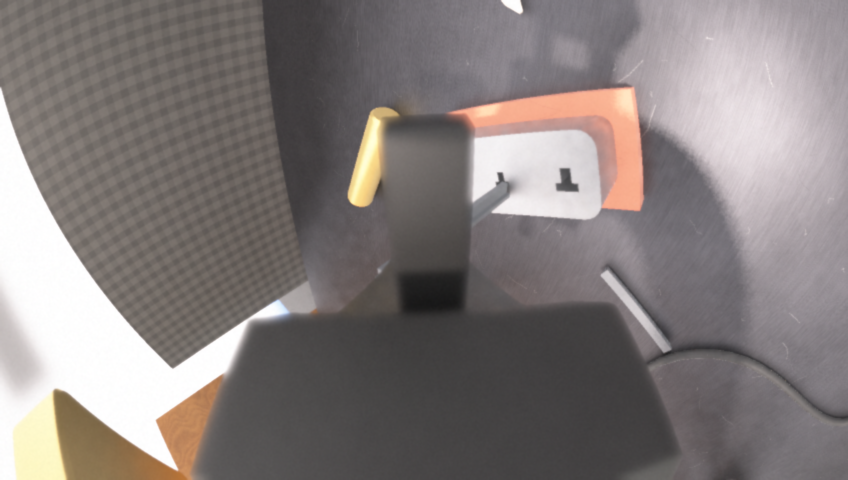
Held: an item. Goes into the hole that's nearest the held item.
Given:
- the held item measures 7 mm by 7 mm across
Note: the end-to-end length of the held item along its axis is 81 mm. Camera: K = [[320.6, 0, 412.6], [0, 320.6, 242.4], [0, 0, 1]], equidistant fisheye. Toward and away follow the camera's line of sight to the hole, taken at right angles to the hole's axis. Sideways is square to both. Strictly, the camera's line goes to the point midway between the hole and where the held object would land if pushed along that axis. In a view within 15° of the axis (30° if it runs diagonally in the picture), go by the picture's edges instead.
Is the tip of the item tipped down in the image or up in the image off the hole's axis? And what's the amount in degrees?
0.0°
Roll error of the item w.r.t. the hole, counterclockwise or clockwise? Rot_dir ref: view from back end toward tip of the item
Clockwise
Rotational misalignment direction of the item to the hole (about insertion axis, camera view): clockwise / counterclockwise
clockwise
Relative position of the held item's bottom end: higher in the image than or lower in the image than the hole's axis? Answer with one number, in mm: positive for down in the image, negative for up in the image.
4.5
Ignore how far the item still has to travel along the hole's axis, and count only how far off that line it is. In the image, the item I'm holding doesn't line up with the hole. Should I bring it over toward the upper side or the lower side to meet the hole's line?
upper
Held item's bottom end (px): (504, 188)
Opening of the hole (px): (501, 179)
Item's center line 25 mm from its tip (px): (476, 208)
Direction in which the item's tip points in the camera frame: [0.68, -0.47, 0.57]
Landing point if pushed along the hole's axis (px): (505, 187)
